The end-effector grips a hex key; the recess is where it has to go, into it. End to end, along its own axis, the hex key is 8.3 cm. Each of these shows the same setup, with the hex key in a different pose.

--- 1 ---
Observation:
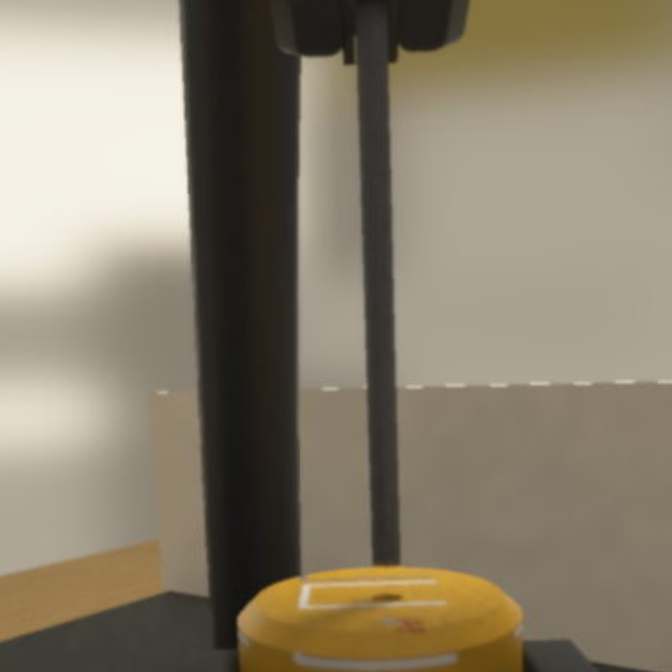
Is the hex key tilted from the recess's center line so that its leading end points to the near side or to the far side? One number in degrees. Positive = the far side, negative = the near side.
0

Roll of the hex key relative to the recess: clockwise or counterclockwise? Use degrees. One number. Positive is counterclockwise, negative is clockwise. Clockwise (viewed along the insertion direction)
0

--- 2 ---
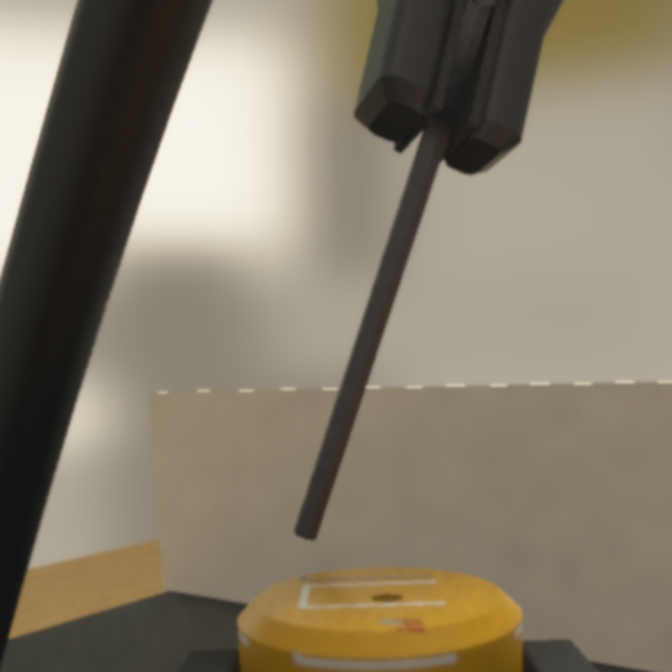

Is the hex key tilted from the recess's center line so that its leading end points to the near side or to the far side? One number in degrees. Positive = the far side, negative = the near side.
1

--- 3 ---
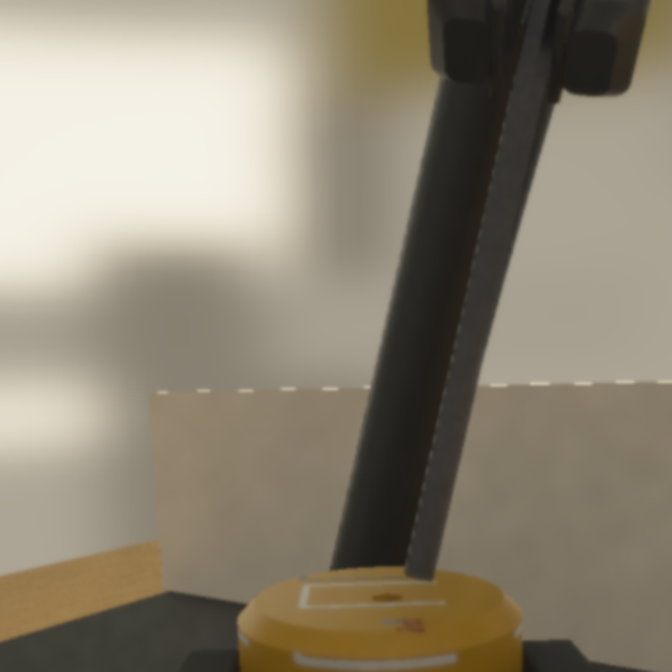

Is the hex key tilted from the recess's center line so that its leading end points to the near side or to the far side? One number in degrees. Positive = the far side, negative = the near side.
-6

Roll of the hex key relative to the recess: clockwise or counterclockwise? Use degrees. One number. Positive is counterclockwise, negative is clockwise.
-1

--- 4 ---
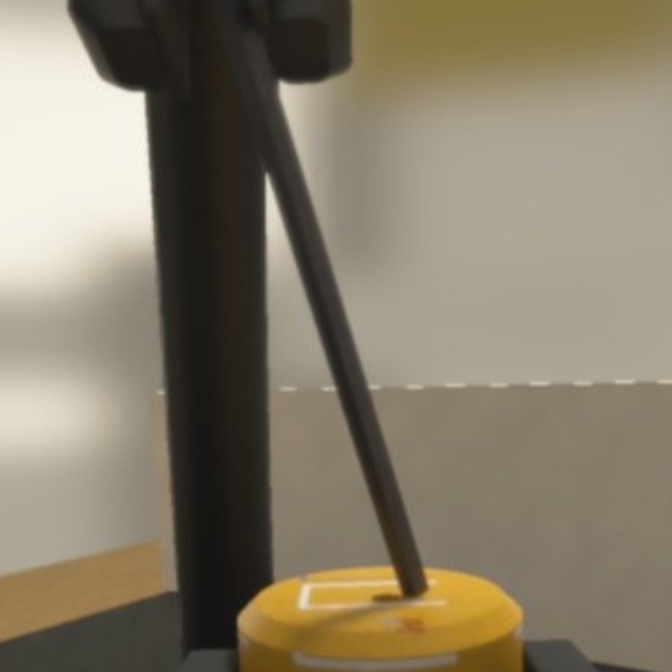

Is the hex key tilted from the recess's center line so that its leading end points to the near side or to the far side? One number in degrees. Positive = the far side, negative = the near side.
14

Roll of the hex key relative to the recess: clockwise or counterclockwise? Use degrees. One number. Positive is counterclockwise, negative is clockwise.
0

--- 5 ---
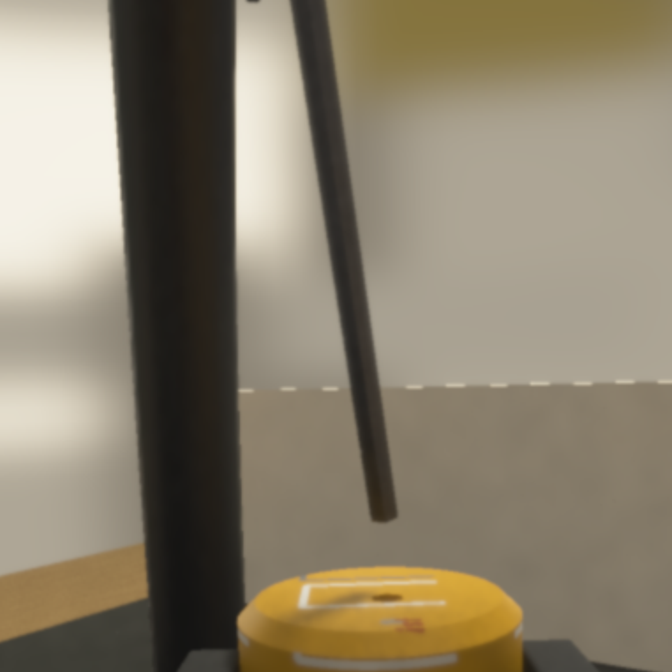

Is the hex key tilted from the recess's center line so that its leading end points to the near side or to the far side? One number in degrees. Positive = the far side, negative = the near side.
15

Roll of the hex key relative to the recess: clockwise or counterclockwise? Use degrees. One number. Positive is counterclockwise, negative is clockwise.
3

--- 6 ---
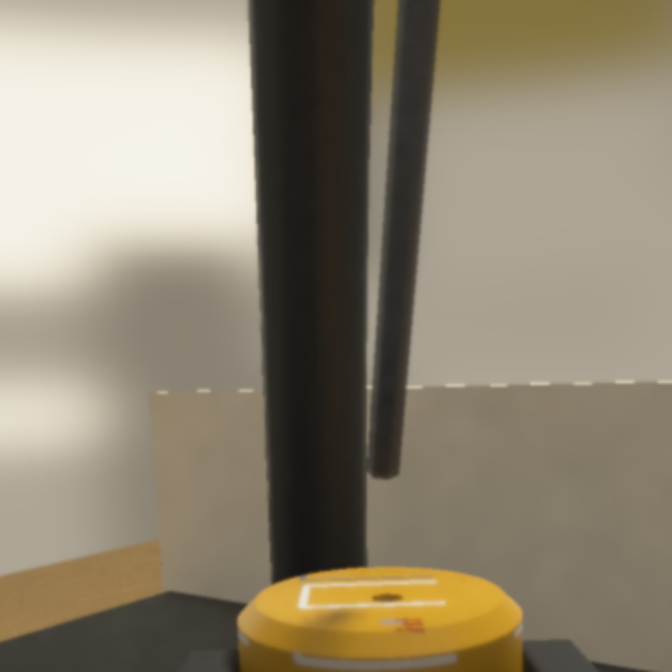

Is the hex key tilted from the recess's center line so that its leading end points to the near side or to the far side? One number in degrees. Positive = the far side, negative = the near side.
17

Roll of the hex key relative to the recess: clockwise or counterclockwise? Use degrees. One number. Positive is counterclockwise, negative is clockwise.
18

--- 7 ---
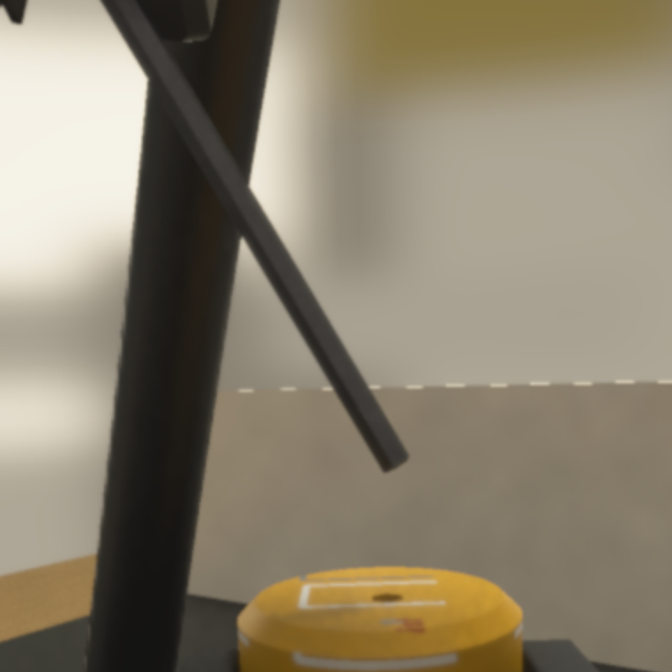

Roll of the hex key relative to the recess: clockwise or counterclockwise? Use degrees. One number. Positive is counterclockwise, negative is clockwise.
-13

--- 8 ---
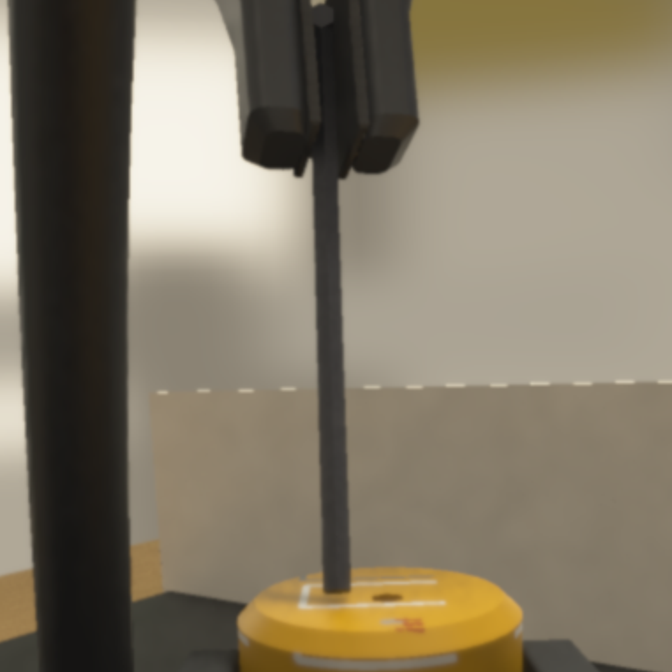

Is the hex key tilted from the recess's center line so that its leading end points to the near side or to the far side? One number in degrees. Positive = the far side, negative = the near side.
-21

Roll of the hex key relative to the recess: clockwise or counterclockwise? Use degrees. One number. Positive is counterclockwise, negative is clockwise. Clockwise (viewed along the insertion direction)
4
